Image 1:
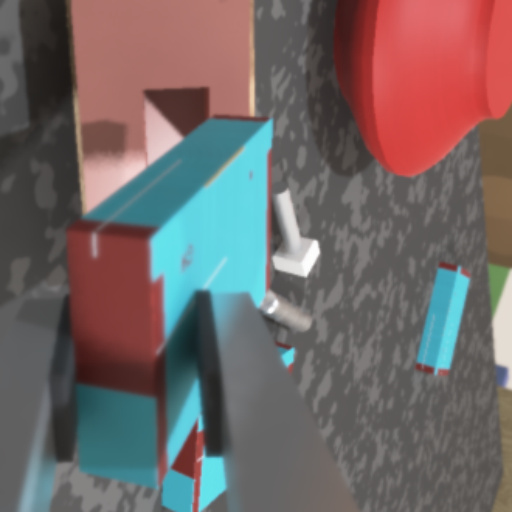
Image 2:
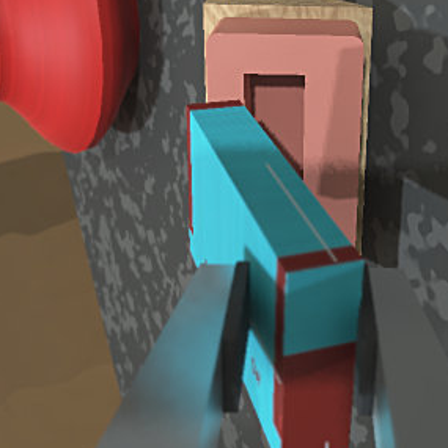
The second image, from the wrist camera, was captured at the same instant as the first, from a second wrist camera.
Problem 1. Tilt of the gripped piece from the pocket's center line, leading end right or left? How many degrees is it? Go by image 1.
20 degrees right

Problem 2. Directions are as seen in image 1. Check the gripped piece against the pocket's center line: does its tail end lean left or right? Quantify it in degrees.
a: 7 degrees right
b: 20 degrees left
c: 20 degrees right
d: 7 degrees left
b

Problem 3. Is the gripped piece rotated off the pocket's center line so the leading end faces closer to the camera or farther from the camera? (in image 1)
farther

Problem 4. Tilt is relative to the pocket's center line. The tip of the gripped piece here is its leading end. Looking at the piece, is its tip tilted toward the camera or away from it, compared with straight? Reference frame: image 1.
away

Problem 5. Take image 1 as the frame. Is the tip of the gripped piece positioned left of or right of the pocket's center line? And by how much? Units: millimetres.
11.2 mm right

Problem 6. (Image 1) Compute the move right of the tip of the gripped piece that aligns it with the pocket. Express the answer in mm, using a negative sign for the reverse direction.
-11.2

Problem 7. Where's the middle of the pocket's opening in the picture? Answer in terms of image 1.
[178, 172]

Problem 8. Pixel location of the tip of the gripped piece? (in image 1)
[242, 202]

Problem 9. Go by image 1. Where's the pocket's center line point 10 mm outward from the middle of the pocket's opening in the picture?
[180, 190]

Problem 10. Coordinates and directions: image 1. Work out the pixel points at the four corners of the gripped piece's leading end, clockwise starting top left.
[215, 114], [272, 117], [269, 286], [215, 279]

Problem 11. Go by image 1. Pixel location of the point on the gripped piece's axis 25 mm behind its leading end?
[202, 252]

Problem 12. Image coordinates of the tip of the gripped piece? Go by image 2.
[213, 176]

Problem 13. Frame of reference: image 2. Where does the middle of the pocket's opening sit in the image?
[274, 150]

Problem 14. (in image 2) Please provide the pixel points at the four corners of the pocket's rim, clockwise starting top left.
[243, 73], [304, 74], [302, 222], [245, 221]

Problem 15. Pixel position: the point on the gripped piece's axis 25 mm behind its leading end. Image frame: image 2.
[247, 237]

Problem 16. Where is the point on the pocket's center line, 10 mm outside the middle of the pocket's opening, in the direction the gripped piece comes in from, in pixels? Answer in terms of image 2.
[271, 167]

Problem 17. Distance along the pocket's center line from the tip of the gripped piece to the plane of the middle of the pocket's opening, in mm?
16.3 mm

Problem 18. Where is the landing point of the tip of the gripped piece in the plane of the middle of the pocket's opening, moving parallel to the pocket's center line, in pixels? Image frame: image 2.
[223, 148]

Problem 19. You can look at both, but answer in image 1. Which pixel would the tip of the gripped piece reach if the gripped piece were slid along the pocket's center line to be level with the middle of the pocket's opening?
[234, 170]
